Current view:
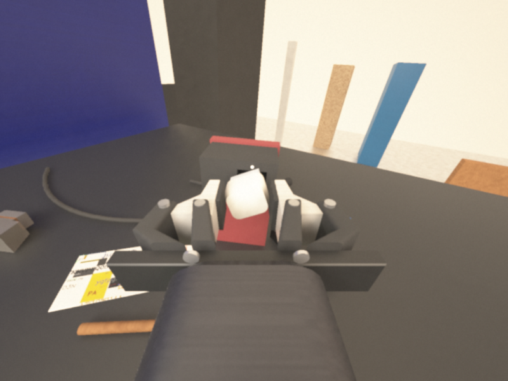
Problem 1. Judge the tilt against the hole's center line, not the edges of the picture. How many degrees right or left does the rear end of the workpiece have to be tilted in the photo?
5° left.
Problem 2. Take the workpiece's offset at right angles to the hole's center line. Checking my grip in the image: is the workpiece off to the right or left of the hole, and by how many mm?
Left, 2.2 mm
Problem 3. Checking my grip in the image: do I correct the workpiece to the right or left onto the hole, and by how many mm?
Right, 2.2 mm
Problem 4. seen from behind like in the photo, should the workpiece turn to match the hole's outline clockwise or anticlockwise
clockwise
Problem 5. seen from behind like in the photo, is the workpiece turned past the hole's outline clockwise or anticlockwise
anticlockwise
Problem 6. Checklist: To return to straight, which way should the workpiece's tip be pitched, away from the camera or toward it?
The tip should be pitched 8° toward the camera.
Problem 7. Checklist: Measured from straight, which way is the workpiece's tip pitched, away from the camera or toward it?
The tip is pitched 8° away from the camera.
